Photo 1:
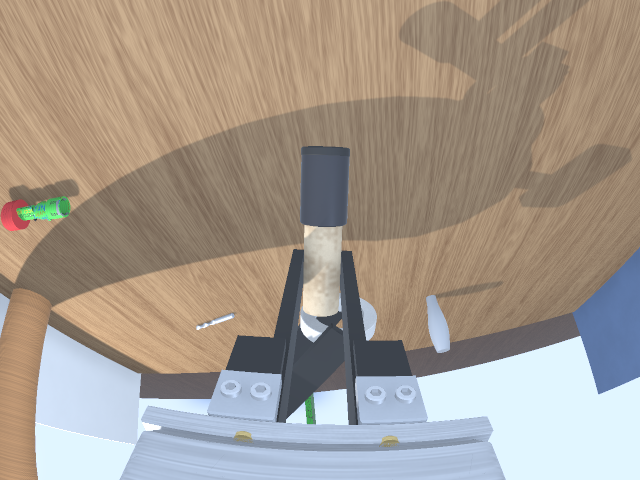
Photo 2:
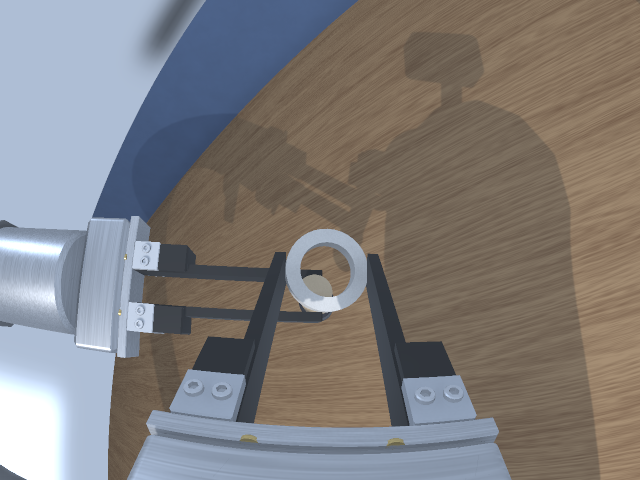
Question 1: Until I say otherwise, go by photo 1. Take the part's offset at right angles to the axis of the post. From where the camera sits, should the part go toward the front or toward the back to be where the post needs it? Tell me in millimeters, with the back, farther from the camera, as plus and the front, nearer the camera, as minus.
-6 mm
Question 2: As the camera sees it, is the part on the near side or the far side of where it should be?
the far side
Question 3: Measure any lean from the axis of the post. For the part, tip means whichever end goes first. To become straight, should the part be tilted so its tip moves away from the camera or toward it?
It should be tilted so its tip moves away from the camera.
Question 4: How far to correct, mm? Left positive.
10 mm
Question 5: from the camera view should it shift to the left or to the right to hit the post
to the left
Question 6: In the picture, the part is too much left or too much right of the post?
Too much right
